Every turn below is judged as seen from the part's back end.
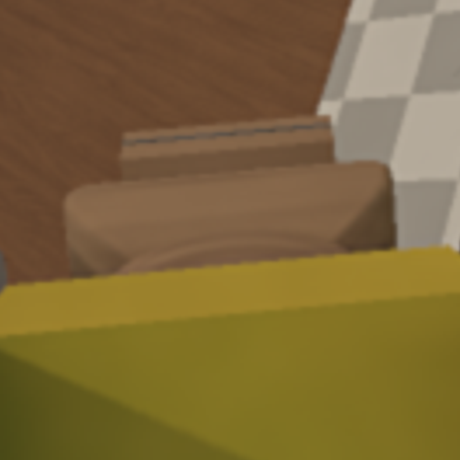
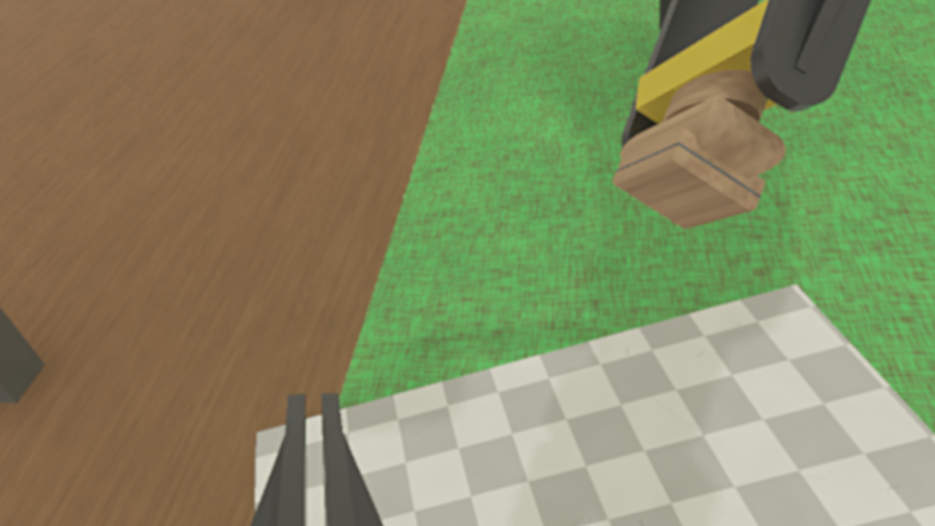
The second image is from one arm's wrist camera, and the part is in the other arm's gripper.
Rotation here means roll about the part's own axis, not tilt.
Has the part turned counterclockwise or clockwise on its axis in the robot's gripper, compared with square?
Counterclockwise
